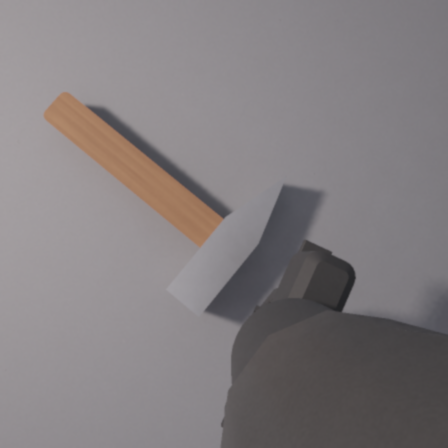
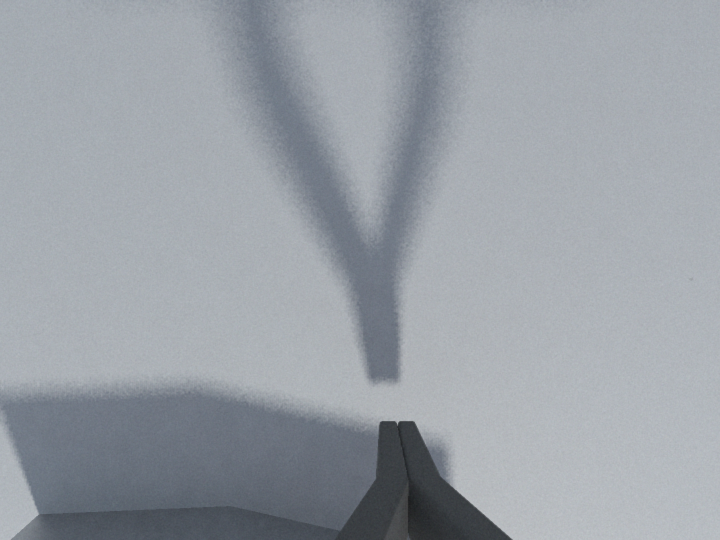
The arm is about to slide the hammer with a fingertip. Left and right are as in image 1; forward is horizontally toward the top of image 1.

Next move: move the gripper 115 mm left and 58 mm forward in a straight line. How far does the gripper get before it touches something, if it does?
About 30 mm
